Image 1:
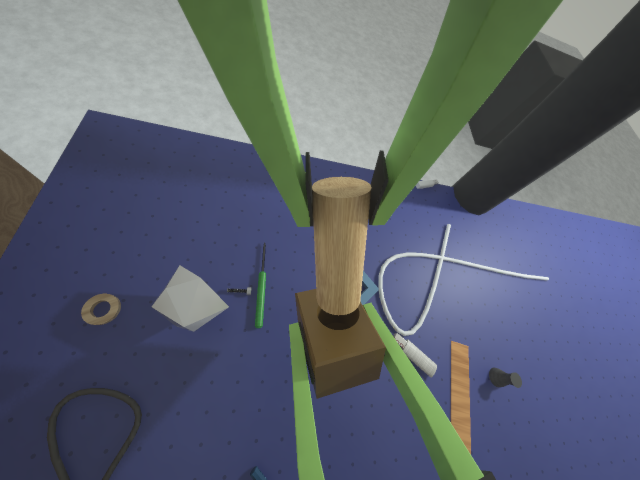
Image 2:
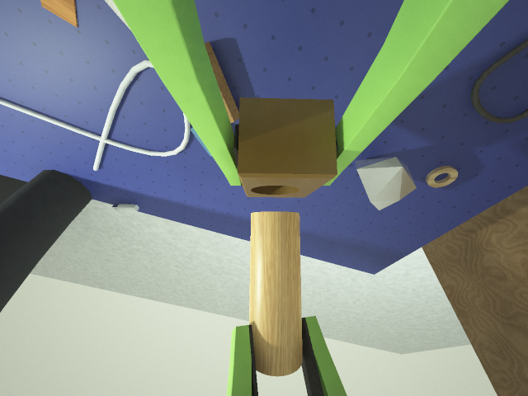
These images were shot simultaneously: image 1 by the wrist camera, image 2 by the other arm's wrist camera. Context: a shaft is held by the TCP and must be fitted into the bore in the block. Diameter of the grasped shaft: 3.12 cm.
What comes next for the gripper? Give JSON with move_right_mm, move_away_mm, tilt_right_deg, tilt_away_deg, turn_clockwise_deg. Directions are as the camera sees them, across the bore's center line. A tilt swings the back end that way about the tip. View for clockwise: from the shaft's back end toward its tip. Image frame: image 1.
{"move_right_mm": 0.0, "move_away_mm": 0.0, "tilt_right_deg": 0, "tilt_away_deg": 0, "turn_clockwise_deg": 0}
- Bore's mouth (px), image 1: (338, 311)
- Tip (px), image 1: (338, 297)
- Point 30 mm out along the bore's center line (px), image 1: (338, 282)
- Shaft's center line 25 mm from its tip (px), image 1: (339, 271)
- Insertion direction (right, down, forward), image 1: [0.02, 0.84, 0.54]
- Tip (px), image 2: (275, 213)
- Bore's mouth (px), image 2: (275, 190)
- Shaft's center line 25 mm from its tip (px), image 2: (275, 253)
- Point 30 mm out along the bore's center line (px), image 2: (275, 237)
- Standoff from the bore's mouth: 15.0 mm
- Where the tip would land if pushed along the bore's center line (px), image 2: (275, 190)
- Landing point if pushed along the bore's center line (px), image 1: (338, 311)

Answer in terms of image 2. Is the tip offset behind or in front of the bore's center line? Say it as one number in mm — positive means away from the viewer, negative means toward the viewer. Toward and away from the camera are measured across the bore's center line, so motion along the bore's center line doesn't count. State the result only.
0.0
